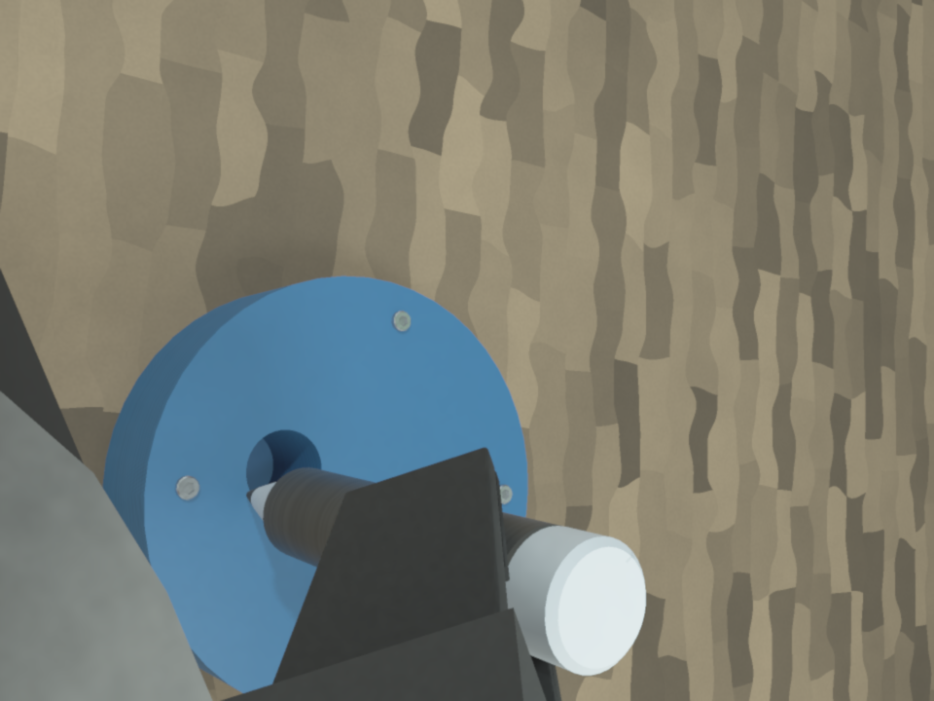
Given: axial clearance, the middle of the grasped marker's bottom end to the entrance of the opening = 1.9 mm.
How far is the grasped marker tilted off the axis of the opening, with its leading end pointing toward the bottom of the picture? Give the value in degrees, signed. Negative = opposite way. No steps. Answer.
-4
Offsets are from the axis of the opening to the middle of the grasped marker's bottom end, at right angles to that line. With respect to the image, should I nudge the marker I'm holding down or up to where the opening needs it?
up
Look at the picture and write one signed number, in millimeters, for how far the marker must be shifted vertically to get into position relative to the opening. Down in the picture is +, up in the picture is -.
-5.4 mm
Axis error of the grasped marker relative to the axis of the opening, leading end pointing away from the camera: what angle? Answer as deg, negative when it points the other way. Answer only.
-1
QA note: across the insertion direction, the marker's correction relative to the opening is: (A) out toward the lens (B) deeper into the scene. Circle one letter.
B
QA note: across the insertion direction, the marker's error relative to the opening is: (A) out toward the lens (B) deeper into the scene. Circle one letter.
A
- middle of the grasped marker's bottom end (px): (249, 494)
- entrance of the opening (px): (284, 470)
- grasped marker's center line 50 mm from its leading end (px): (385, 537)
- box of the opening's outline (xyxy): [246, 429, 321, 512]
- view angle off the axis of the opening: 25°
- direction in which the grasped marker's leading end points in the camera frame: [-0.59, -0.01, 0.81]
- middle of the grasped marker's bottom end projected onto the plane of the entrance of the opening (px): (245, 494)
